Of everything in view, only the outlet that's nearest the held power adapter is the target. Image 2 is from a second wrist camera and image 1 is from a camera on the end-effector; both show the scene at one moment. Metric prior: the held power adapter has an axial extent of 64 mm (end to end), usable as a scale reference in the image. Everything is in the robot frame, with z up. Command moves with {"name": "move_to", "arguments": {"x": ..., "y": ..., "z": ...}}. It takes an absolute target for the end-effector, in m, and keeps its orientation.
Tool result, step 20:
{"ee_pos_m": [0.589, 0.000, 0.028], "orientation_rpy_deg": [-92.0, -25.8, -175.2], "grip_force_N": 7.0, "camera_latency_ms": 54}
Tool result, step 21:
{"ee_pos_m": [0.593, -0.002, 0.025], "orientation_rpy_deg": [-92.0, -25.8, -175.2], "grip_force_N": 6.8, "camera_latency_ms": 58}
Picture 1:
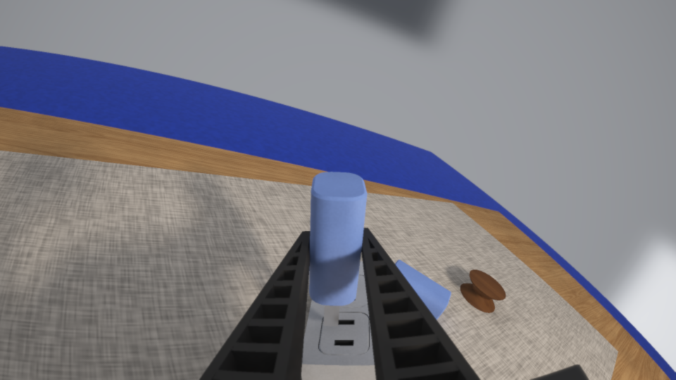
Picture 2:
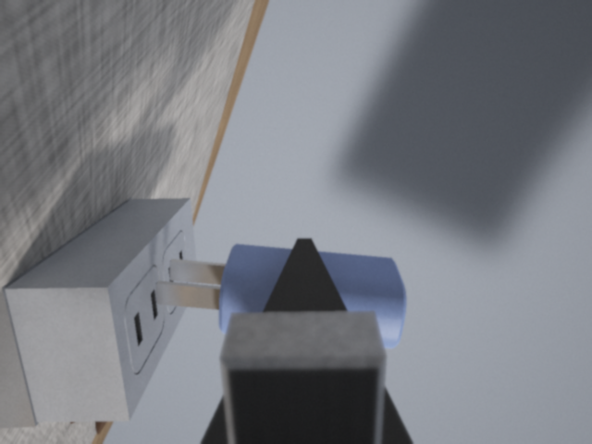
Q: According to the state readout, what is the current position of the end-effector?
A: [0.593, -0.002, 0.025]
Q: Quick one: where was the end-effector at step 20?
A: [0.589, 0.000, 0.028]
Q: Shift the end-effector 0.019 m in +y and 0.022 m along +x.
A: {"name": "move_to", "arguments": {"x": 0.615, "y": 0.017, "z": 0.025}}
